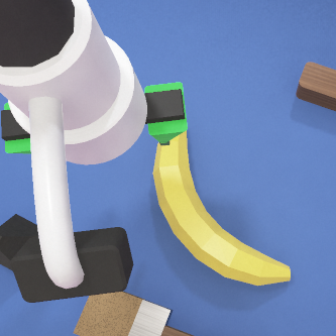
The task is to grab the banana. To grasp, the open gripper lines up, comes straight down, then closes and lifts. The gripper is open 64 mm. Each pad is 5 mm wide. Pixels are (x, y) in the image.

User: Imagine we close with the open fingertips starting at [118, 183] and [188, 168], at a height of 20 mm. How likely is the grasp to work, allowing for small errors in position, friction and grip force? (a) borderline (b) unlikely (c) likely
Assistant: a
